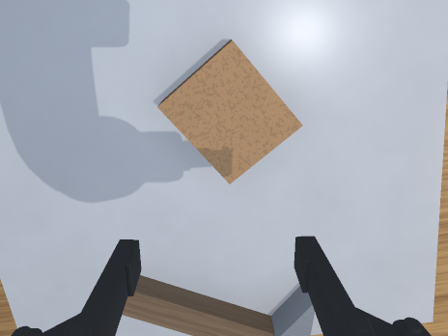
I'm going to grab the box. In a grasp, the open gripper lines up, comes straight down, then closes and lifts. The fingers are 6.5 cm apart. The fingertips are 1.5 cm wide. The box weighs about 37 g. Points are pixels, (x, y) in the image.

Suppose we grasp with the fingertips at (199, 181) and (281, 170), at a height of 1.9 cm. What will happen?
It slips out as the fingers close.
